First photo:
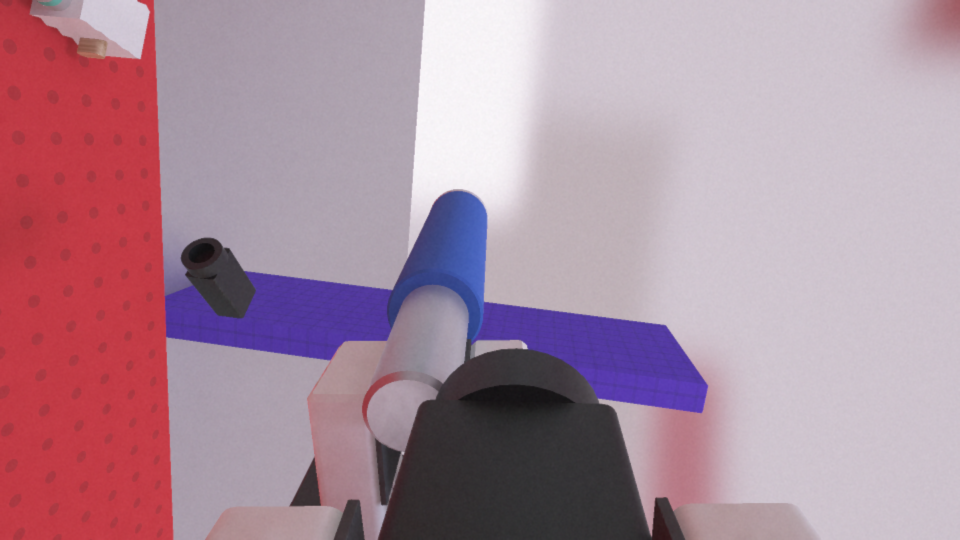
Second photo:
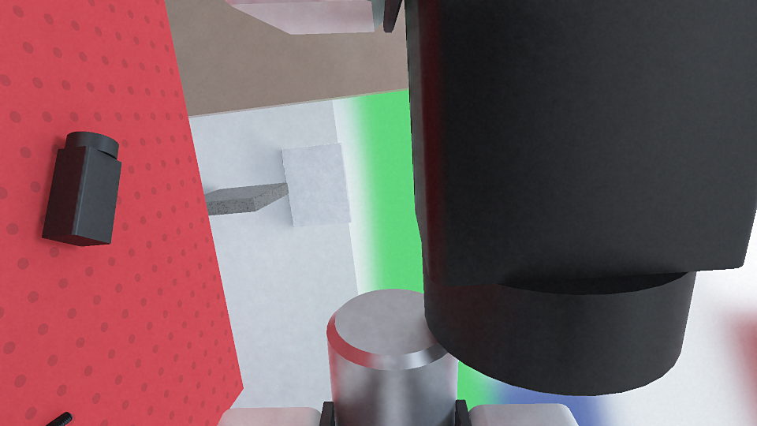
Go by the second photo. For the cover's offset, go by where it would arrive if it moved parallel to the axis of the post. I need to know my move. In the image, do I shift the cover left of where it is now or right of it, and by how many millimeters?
Left of it, 16.3 mm
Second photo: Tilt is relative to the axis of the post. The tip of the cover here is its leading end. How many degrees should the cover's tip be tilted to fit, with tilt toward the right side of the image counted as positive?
-3°
